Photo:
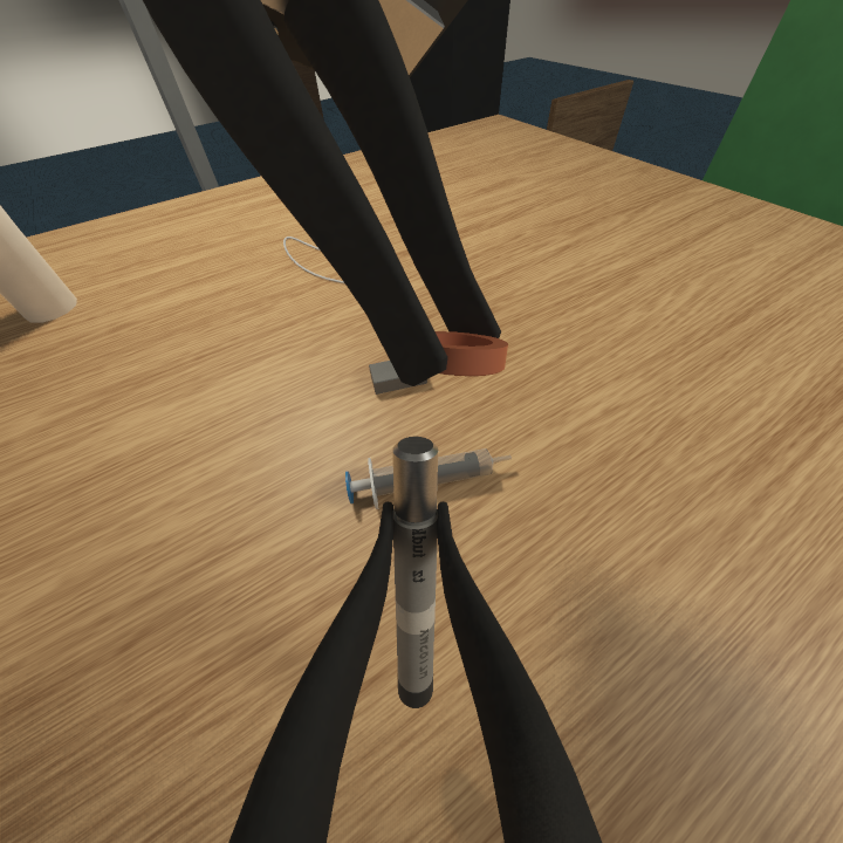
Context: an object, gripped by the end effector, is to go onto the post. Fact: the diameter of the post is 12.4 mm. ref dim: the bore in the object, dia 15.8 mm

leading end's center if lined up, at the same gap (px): (415, 356)
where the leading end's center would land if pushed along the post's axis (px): (450, 456)
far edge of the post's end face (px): (416, 436)
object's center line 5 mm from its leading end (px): (456, 341)
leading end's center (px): (454, 363)
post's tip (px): (415, 444)
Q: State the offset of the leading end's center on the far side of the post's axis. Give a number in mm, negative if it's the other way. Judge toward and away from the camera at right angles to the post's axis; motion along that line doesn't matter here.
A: -5.4
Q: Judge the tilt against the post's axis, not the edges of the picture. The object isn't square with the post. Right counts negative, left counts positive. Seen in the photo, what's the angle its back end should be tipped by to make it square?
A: 3°
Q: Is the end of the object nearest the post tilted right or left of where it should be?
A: left
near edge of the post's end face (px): (414, 454)
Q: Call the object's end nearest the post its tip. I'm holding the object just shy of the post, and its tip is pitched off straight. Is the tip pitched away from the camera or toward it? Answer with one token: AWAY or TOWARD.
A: TOWARD
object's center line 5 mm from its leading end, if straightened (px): (455, 342)
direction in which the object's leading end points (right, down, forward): [-0.06, 0.93, 0.36]
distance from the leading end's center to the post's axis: 10.7 mm
